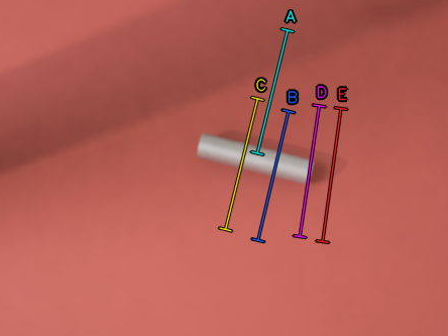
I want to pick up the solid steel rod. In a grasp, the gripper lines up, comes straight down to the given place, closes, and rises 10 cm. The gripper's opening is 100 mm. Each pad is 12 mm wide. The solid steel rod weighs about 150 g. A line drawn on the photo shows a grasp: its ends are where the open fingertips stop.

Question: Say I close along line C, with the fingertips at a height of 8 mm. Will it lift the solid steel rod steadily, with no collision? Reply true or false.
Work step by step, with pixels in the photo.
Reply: Open fingertips: [225, 229] and [257, 98]
Way in: clear.
The fingers overlap it by 10 mm from their tips.
Width at the pads: 18 mm
Once gripped, the pads press on it head-on.
Weight: about 150 g
Center of mass: [254, 158], 8 mm horizontally from the middle of where it's gripped
The pads can hold that.
Answer: true
